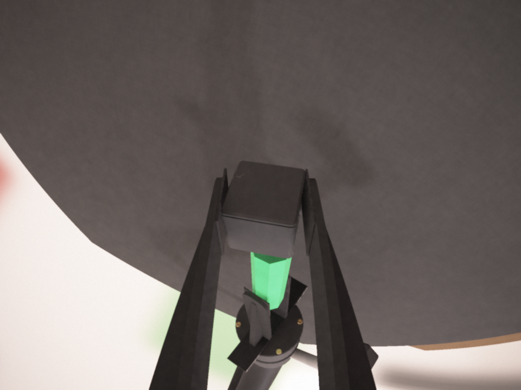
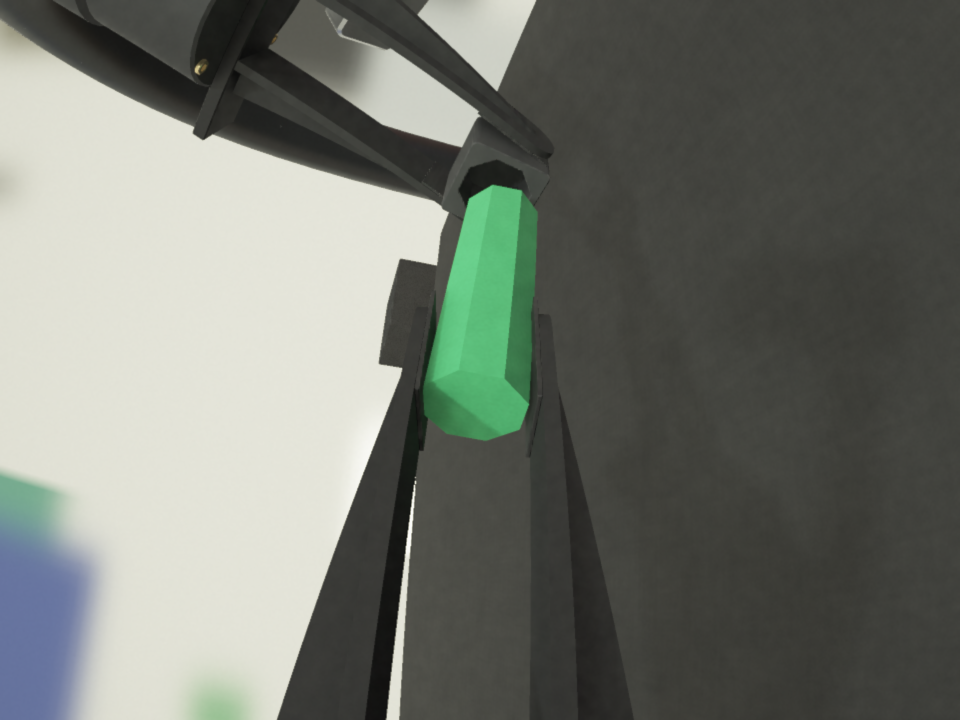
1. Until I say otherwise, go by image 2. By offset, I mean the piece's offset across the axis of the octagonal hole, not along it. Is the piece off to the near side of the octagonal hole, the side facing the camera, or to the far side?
near

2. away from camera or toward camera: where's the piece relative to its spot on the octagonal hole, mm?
toward camera, 1 mm

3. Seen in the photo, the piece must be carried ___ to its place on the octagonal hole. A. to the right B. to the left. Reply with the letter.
B

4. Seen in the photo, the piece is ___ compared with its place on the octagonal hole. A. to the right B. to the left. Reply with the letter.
A

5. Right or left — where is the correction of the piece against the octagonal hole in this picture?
Left

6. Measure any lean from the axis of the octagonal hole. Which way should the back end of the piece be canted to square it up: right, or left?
It should be canted right.

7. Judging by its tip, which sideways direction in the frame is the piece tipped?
Right

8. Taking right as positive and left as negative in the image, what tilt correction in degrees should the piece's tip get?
-2.7°
